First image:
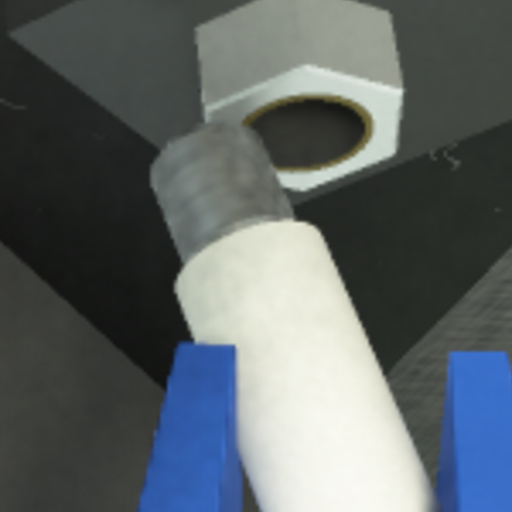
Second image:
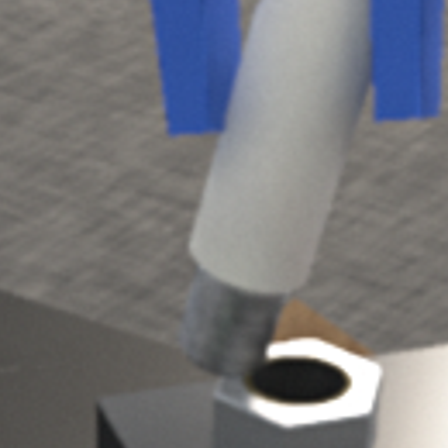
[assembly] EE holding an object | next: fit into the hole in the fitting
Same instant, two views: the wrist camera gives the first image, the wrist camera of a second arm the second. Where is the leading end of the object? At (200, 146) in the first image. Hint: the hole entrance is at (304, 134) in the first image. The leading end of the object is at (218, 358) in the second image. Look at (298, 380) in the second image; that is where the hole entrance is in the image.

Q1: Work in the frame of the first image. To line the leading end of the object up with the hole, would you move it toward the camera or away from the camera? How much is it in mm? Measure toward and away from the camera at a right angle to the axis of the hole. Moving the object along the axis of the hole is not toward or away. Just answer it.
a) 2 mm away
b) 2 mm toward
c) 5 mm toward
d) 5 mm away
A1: a
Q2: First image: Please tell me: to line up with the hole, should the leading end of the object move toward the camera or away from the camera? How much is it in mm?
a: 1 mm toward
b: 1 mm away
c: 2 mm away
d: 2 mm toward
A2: c
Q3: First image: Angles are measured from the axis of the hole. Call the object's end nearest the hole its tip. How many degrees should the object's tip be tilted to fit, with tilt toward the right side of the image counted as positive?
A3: 14°
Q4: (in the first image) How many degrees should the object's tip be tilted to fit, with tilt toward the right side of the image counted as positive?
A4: 14°
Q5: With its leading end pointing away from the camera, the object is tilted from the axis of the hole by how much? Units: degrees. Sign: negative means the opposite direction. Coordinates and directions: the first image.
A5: -1
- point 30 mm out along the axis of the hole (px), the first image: (344, 411)
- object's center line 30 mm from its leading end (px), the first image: (311, 413)
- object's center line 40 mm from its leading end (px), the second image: (310, 54)
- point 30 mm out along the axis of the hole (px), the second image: (311, 145)
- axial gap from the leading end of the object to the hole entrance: 1 mm
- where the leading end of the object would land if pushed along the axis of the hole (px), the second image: (218, 366)
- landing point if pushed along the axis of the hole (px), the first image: (199, 137)
